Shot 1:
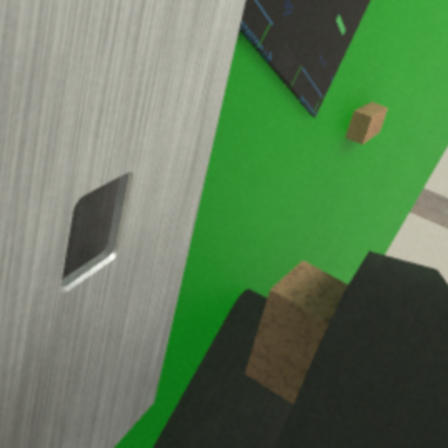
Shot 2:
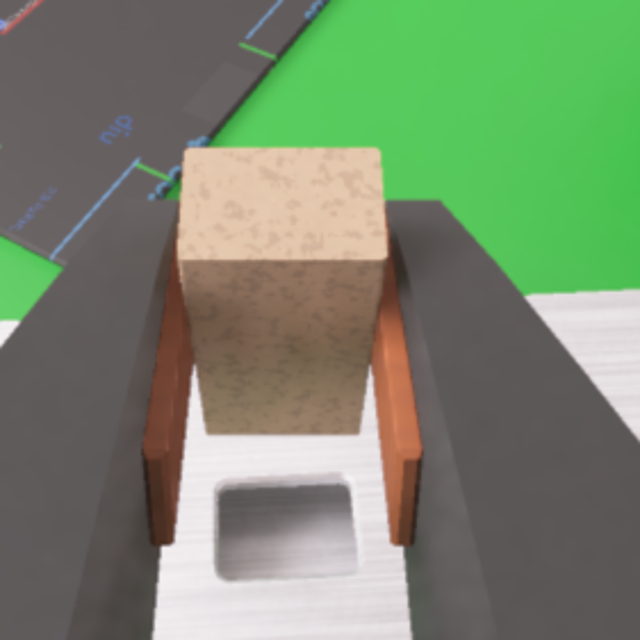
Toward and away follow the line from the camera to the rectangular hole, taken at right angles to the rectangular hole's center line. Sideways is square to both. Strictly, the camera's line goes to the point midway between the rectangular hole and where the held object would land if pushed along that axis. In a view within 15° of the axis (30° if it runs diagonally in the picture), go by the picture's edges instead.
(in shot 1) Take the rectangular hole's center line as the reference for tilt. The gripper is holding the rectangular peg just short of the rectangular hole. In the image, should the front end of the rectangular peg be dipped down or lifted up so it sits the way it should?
down

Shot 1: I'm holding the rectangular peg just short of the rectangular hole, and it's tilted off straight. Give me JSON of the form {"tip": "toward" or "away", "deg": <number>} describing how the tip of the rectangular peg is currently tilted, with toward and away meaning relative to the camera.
{"tip": "away", "deg": 4.0}

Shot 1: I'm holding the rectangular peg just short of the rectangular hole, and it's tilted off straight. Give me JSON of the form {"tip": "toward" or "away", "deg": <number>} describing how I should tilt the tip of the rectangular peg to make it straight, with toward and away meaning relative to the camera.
{"tip": "toward", "deg": 4.0}

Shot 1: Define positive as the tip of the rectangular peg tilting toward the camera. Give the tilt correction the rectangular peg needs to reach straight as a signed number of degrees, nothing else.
4.0
